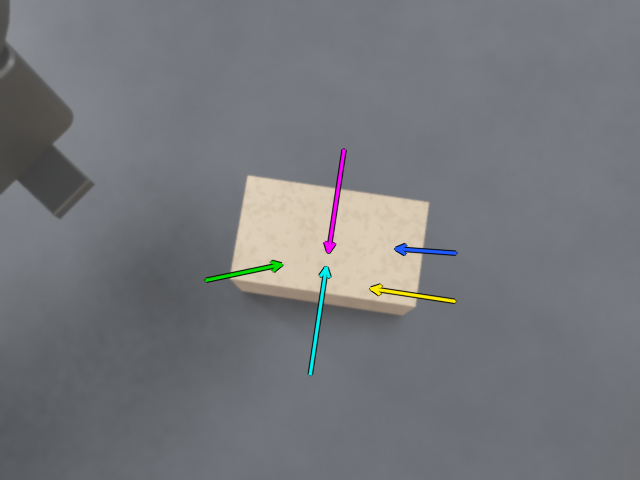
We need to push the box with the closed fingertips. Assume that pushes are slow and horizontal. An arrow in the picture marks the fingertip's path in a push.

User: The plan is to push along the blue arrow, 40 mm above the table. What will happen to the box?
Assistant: It slides along with almost no turn.
